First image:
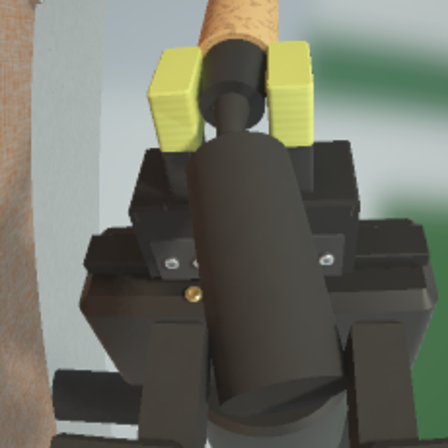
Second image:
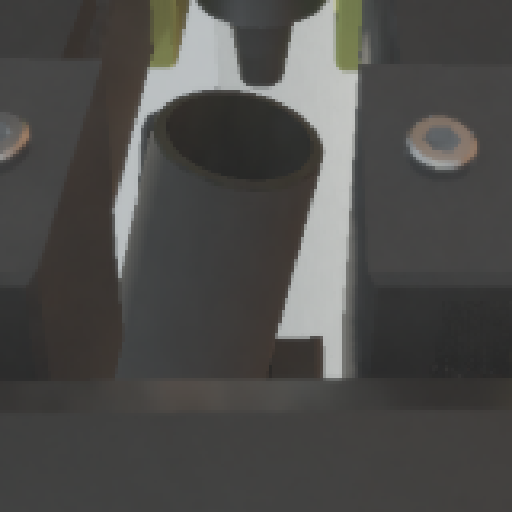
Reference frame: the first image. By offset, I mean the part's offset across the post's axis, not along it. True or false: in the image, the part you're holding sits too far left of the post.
False
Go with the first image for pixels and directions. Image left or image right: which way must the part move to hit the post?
Image left
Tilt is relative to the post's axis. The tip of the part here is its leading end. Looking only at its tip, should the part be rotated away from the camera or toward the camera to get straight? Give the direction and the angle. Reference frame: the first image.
Away from the camera, 4.5°
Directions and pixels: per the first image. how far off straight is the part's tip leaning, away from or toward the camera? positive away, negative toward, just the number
-4.5°
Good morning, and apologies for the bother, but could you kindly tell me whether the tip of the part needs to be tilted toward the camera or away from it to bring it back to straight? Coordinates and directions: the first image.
Away
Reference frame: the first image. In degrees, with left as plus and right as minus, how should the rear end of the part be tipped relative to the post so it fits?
+12.2°
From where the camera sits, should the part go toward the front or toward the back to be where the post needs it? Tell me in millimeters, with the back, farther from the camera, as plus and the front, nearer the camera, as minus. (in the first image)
+2 mm
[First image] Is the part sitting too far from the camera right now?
No
